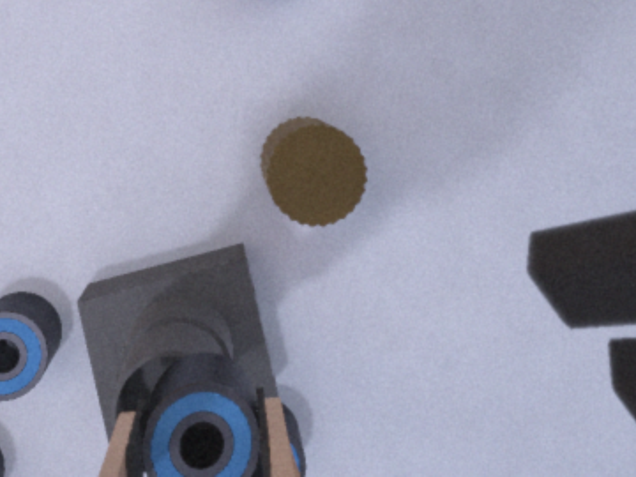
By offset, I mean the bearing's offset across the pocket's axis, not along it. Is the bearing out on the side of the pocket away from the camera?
No
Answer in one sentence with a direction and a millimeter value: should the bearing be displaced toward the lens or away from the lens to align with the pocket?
It should be displaced 2.5 mm away from the lens.
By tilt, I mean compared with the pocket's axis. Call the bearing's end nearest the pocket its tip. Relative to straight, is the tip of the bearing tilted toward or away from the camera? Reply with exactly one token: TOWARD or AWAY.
AWAY
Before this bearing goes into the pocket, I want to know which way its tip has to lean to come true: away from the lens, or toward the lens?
Toward the lens
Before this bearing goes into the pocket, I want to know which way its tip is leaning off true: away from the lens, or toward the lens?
Away from the lens
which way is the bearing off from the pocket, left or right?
right
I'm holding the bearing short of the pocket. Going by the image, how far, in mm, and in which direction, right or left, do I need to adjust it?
10.4 mm, left
